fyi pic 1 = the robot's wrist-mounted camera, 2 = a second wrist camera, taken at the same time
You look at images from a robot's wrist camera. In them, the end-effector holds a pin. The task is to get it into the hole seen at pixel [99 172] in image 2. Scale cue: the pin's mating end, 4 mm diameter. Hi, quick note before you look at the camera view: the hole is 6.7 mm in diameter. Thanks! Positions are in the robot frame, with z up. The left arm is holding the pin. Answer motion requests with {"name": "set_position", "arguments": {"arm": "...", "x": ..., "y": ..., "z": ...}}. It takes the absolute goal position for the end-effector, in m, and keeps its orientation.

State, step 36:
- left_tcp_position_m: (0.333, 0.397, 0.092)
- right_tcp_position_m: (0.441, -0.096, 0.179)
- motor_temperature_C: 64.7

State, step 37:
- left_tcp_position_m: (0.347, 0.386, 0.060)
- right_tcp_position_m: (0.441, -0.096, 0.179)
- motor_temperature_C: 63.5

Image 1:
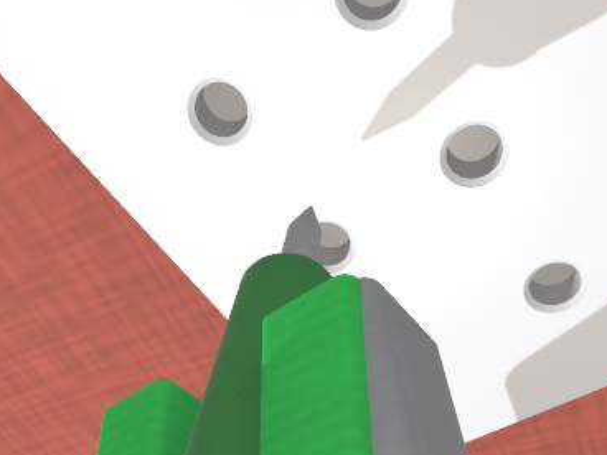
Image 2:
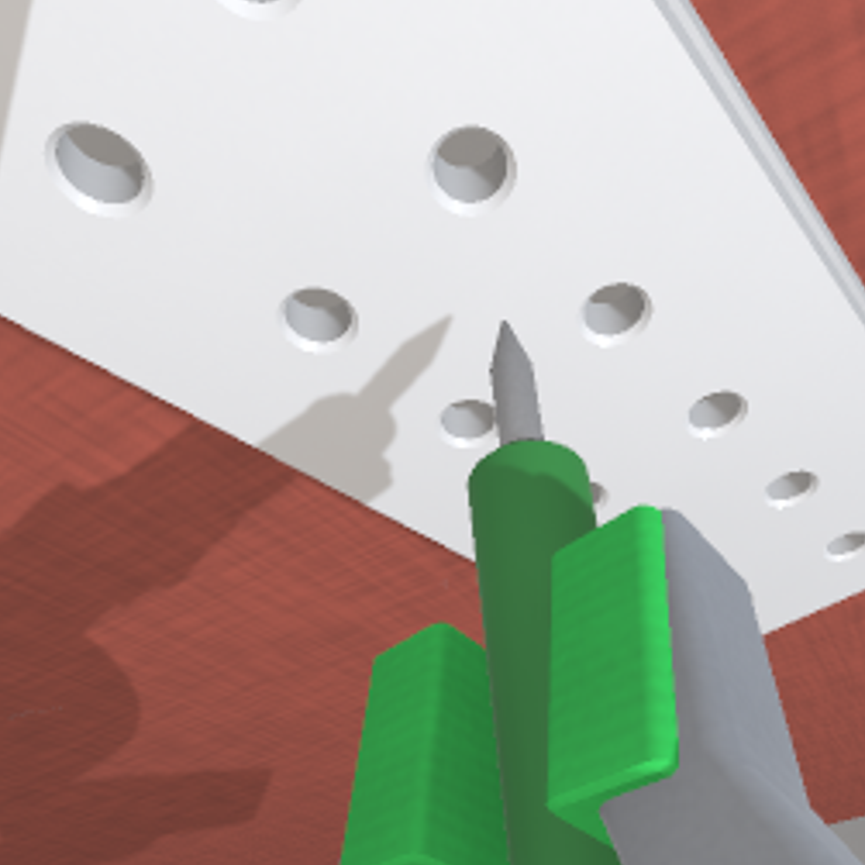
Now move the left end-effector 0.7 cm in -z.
{"name": "set_position", "arguments": {"arm": "left", "x": 0.347, "y": 0.386, "z": 0.053}}
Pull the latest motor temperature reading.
63.5 C
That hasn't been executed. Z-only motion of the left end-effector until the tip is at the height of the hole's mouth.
{"name": "set_position", "arguments": {"arm": "left", "x": 0.347, "y": 0.386, "z": 0.052}}
